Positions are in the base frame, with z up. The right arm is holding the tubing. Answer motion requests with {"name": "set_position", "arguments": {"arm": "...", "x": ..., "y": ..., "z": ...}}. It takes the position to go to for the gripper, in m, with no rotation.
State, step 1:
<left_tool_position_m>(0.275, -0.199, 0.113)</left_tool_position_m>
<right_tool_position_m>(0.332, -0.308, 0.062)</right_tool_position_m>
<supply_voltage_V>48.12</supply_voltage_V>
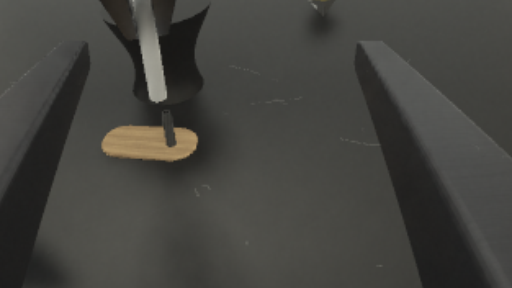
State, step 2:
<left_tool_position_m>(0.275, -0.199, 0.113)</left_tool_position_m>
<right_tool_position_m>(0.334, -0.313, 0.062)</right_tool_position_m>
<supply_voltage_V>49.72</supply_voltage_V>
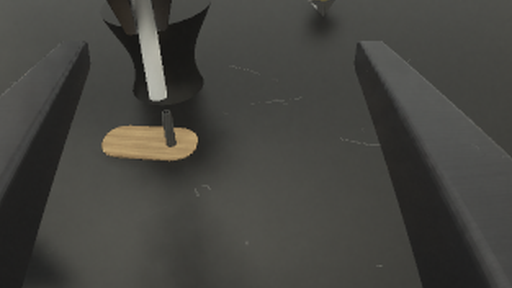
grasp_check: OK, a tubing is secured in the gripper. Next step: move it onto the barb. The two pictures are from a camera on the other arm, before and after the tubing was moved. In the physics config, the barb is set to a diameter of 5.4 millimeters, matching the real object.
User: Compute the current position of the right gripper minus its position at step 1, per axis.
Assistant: (0.002, -0.005, 0.000)

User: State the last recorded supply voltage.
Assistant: 49.72 V

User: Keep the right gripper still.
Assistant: {"name": "set_position", "arguments": {"arm": "right", "x": 0.334, "y": -0.313, "z": 0.062}}
